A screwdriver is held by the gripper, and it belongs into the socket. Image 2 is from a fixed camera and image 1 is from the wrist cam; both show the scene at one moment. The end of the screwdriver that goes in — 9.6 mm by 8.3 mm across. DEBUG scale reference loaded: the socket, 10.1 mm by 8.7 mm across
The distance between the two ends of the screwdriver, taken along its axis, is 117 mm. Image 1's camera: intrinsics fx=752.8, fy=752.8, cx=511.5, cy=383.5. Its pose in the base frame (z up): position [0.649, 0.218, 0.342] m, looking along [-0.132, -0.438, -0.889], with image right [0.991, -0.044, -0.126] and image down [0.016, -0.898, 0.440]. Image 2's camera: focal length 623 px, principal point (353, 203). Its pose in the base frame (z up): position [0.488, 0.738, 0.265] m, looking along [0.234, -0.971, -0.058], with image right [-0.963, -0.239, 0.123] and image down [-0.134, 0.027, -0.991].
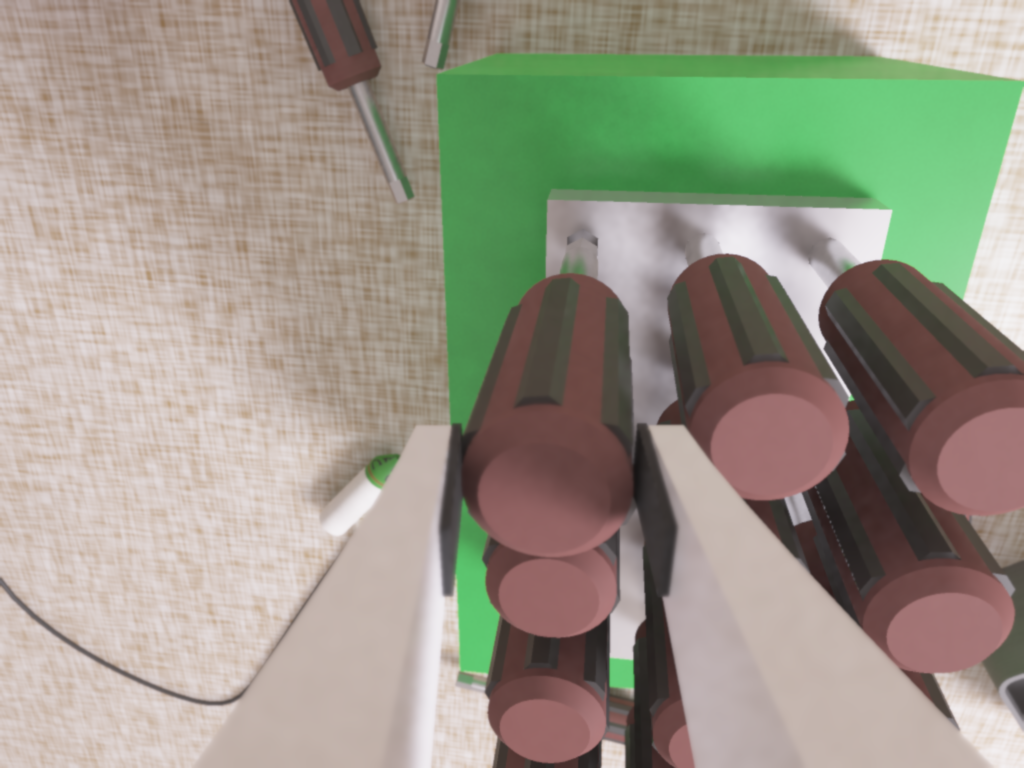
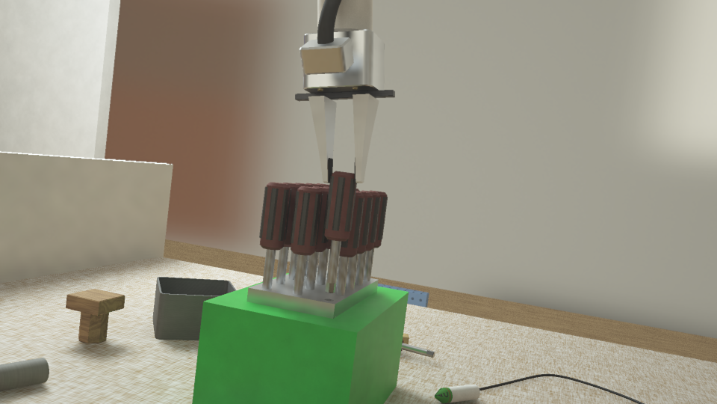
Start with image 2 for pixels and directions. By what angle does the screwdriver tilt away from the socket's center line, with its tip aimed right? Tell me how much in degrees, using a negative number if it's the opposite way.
0

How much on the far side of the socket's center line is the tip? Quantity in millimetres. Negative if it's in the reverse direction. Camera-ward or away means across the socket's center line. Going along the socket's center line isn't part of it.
0

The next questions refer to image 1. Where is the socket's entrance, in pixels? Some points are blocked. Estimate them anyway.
(582, 246)

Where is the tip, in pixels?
(581, 254)

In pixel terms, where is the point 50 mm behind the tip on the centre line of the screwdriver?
(571, 320)

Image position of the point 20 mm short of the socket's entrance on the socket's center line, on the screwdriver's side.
(579, 267)

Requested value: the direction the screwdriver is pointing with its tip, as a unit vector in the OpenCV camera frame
[0.13, -0.44, 0.89]

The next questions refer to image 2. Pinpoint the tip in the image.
(329, 292)

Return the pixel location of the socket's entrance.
(329, 299)

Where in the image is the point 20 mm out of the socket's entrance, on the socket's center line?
(331, 279)

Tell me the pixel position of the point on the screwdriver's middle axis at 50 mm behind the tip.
(336, 241)

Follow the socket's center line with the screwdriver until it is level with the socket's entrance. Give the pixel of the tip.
(329, 299)

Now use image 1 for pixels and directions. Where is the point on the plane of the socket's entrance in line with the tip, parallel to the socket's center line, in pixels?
(582, 246)
